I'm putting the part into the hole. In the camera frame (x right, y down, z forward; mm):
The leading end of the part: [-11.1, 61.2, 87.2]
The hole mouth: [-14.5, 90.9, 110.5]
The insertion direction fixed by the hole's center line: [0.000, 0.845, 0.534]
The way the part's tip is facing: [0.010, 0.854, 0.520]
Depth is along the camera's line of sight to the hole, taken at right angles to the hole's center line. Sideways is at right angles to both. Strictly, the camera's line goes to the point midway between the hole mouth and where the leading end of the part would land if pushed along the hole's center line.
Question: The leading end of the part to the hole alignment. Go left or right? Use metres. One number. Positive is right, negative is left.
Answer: -0.002

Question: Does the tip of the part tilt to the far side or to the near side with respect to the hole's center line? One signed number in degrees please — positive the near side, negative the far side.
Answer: 1

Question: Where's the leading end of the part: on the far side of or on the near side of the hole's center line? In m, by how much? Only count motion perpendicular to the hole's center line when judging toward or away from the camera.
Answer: 0.005 m to the near side

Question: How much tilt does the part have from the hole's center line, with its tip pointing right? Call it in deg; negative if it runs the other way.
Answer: 0
